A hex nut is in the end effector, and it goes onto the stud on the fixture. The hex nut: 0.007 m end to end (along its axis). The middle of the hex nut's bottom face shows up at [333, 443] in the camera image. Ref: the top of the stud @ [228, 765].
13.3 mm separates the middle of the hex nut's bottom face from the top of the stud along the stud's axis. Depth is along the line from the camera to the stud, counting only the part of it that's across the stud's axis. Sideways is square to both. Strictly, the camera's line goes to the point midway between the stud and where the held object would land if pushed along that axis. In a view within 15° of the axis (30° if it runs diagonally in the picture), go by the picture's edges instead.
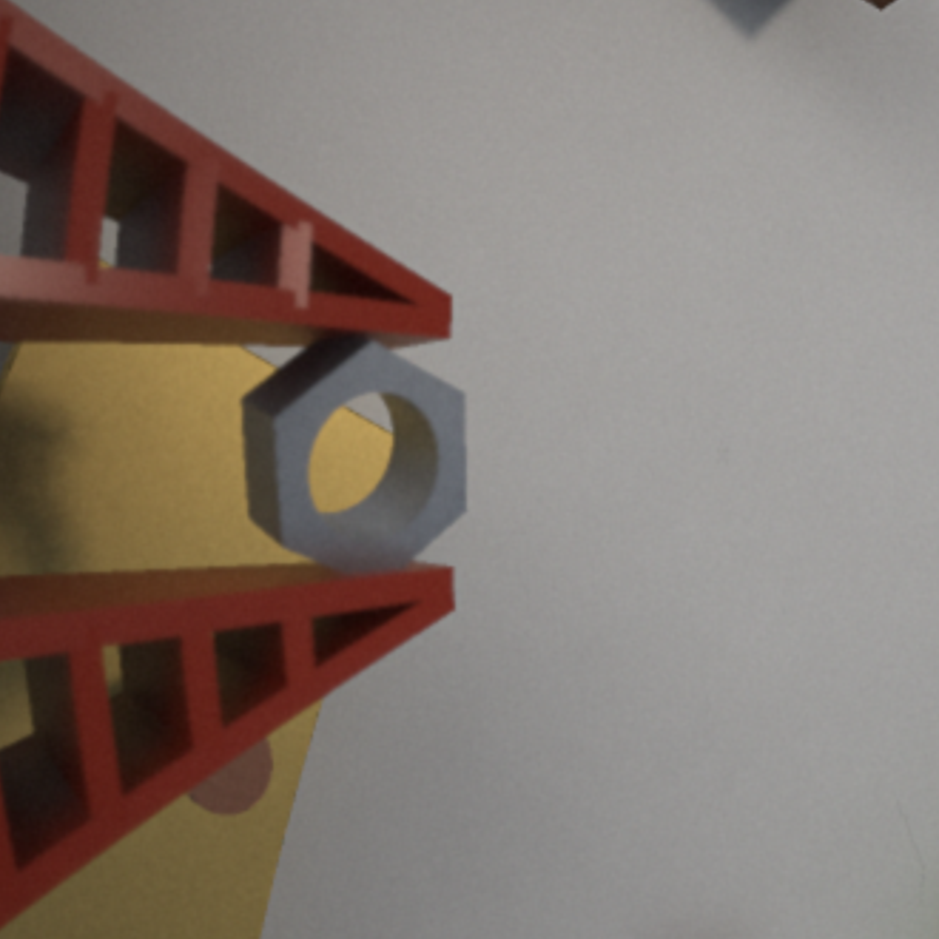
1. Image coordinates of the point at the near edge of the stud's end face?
[184, 748]
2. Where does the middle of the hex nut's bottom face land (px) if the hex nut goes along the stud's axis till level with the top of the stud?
[269, 438]
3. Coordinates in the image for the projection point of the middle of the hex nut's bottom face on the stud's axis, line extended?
[288, 819]
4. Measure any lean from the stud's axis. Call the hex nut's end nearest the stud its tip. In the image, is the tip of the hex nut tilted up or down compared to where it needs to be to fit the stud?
up
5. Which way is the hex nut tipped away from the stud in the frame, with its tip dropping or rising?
rising
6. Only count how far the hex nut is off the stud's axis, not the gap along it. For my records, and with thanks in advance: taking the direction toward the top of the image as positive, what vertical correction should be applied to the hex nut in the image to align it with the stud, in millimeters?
-23 mm
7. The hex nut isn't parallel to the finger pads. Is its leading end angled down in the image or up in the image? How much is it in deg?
13° up
